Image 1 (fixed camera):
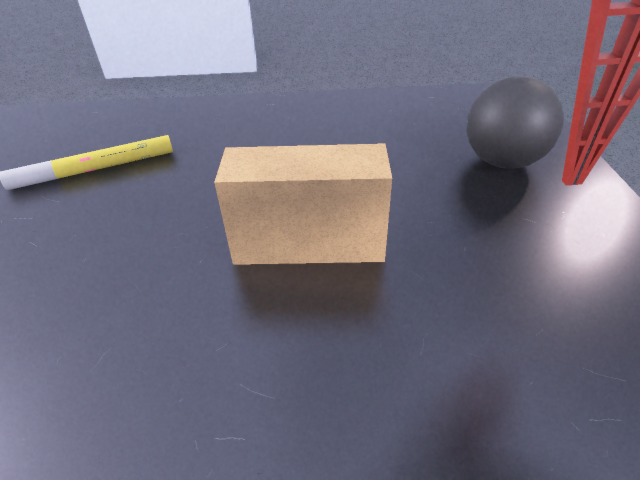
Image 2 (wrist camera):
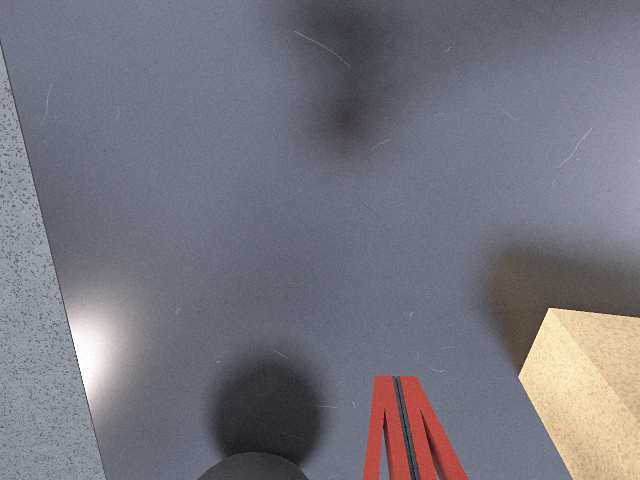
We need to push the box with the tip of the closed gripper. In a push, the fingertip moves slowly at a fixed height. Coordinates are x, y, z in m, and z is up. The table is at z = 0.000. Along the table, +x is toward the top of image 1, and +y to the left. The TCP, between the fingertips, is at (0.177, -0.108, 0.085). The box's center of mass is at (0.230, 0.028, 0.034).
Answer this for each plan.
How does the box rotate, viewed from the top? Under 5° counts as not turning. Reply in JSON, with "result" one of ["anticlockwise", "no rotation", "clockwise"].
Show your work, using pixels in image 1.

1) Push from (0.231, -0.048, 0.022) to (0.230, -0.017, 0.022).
Center of mass: (306, 205)
Path: (420, 215) to (373, 217)
Looking along the push, its line passes 0.001 m left of the center of mass.
That leaves almost no lever to turn it.
Answer: {"result": "no rotation"}
